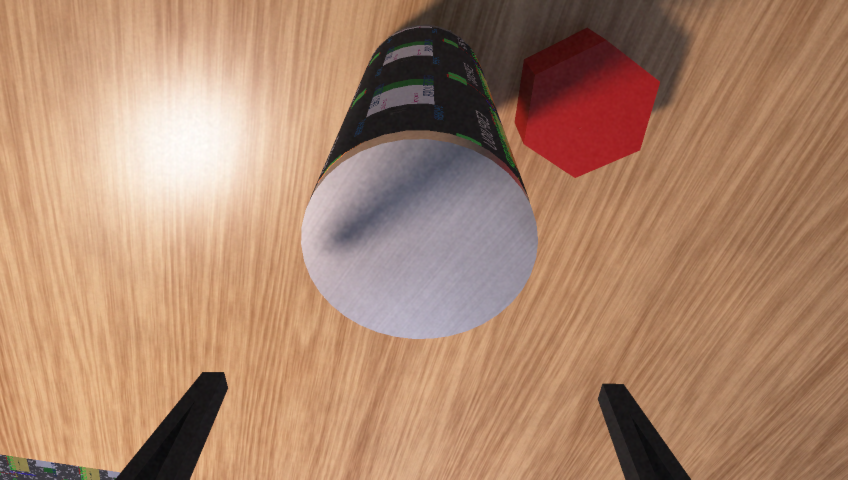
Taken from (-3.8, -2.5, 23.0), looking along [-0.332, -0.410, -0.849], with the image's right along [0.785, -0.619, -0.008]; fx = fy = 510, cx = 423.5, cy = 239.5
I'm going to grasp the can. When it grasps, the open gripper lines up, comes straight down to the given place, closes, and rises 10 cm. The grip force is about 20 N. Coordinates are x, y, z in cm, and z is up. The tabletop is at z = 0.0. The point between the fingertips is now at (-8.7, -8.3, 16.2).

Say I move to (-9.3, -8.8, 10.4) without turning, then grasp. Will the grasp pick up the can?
No
